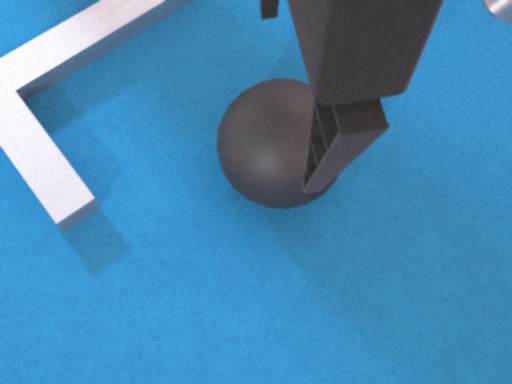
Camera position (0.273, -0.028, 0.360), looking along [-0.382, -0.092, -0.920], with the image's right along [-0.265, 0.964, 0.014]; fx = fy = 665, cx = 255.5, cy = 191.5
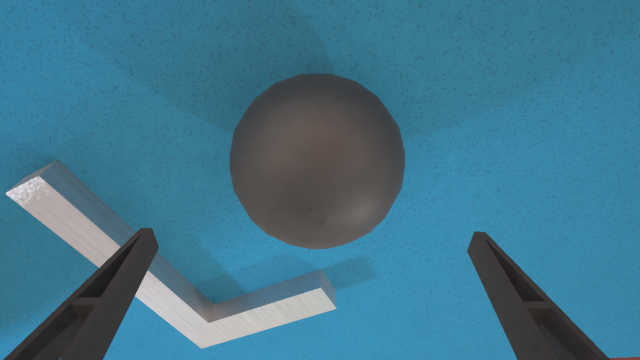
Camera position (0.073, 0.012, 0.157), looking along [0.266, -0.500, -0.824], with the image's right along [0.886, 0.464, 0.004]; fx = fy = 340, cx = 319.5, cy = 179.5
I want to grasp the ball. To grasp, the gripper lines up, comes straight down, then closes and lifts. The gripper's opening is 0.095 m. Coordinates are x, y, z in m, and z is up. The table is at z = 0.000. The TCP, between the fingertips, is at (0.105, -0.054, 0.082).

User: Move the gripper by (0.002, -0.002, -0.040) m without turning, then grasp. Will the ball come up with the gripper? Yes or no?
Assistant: Yes

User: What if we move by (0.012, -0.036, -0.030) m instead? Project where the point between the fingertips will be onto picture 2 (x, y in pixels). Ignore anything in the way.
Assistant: (301, 252)

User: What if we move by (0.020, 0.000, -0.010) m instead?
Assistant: (366, 239)
